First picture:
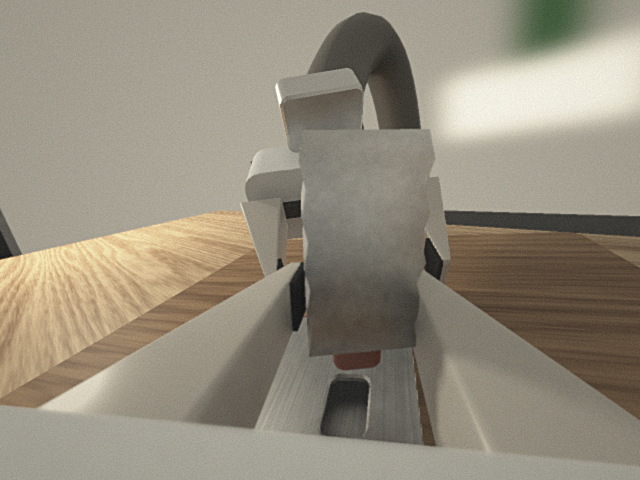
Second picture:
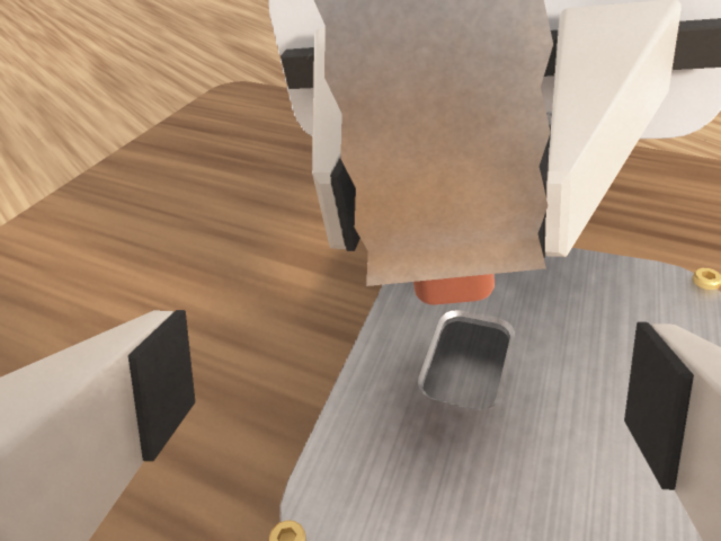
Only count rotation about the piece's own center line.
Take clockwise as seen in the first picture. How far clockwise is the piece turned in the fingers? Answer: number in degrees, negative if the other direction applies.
-13

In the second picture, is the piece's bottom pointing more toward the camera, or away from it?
away

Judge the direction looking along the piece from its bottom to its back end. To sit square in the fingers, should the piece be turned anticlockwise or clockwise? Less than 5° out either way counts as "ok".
anticlockwise
